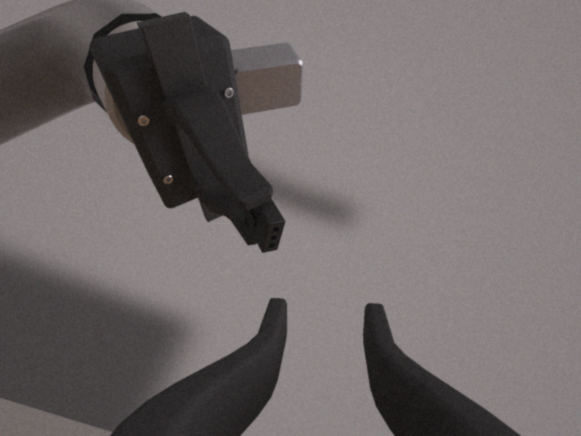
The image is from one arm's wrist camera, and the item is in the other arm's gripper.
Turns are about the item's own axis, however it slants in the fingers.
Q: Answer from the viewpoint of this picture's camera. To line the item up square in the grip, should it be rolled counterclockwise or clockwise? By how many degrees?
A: 16.0° counterclockwise

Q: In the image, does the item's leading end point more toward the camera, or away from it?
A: Toward
